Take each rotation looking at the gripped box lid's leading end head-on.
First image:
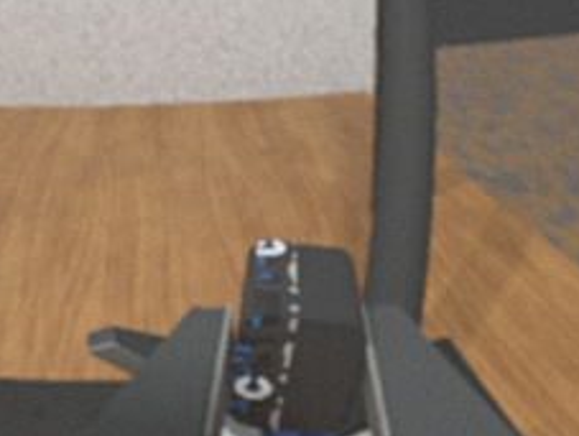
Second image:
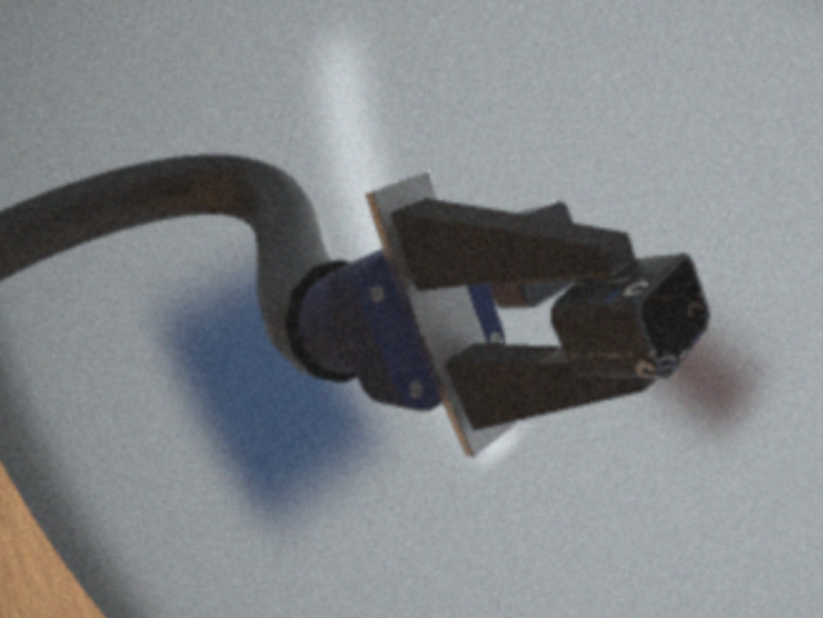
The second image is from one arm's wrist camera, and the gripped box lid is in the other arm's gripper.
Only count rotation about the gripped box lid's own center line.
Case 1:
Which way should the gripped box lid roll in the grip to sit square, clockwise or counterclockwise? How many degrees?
8° clockwise
